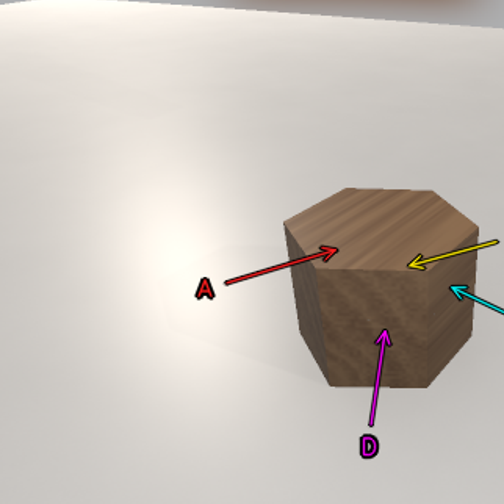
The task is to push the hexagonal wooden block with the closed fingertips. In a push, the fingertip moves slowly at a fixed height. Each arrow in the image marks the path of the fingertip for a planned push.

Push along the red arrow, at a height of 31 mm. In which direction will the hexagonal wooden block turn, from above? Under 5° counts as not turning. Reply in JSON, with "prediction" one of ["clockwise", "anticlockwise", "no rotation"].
{"prediction": "clockwise"}
